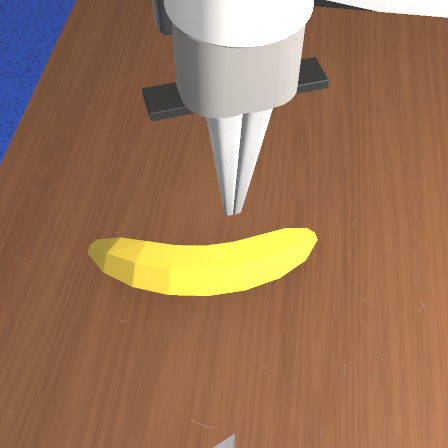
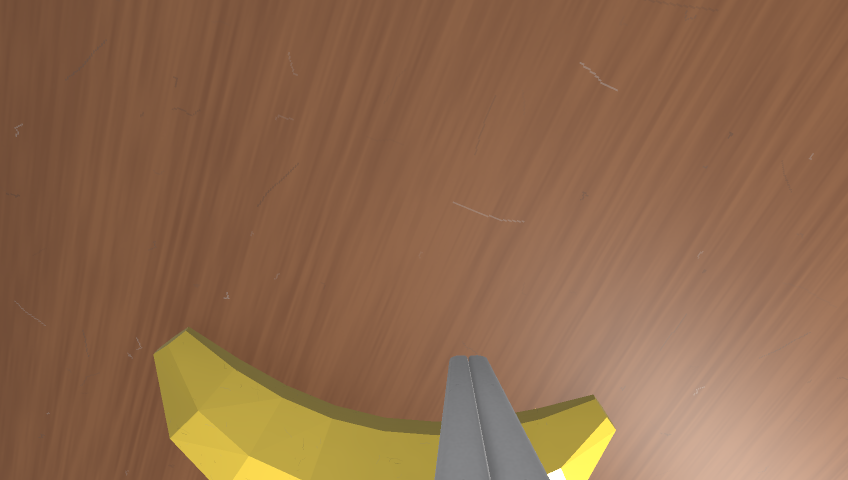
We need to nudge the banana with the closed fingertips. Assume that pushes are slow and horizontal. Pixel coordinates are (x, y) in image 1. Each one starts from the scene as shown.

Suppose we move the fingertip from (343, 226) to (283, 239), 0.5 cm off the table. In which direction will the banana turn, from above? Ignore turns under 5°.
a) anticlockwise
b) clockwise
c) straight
c

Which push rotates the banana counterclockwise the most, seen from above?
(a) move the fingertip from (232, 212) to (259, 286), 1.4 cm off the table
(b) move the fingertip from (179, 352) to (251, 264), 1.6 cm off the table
(b)
